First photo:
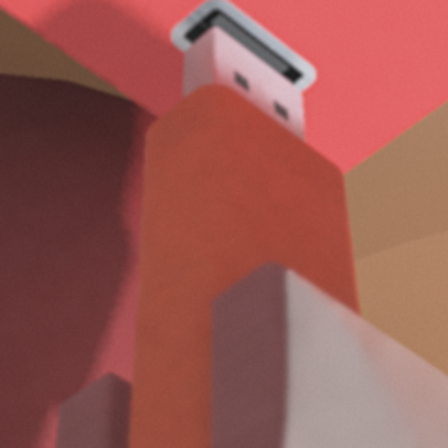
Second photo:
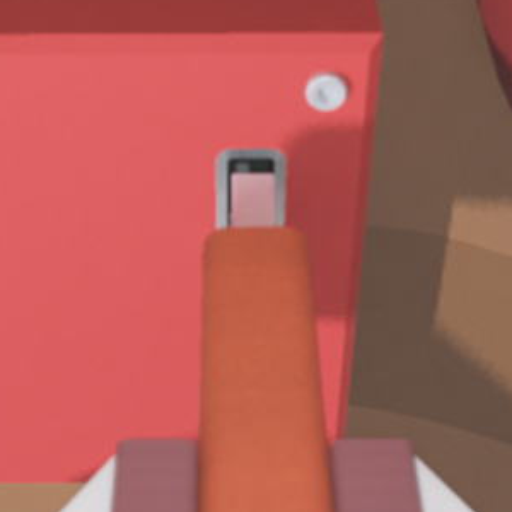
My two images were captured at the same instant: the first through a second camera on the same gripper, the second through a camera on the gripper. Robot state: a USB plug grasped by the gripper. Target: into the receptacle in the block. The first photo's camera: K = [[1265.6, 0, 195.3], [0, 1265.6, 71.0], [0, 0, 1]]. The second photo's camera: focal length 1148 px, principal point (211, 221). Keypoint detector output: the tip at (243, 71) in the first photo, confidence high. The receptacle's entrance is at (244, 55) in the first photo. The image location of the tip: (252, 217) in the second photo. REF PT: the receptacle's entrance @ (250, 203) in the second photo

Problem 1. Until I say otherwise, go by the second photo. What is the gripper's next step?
It's lined up and straight, so guide it straight in.

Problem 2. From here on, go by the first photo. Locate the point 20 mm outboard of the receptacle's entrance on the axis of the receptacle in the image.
(250, 198)

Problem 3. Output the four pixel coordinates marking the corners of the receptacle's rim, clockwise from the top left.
(180, 35), (216, 5), (306, 74), (270, 102)

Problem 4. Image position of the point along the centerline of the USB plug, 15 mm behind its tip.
(247, 177)

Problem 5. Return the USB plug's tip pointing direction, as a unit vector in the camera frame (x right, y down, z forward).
[0.01, -0.63, 0.78]

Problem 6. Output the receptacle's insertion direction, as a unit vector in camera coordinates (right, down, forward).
[0.00, -0.63, 0.78]

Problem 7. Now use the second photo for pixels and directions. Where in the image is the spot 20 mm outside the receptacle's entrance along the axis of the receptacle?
(254, 332)

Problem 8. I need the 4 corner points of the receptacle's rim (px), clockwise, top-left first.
(227, 157), (274, 157), (272, 247), (227, 247)

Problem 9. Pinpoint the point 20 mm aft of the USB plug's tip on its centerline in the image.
(256, 350)

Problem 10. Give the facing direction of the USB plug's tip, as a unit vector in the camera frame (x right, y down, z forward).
[0.01, -0.63, 0.78]

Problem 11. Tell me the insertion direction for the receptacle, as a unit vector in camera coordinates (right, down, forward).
[0.01, -0.63, 0.78]

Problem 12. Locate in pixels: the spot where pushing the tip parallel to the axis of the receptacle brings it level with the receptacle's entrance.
(252, 204)

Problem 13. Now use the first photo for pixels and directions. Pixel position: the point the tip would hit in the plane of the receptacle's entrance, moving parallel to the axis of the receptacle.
(242, 56)

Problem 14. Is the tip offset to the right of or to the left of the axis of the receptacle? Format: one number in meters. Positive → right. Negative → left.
0.000

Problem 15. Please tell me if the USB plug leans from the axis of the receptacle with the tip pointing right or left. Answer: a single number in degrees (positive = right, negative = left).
0
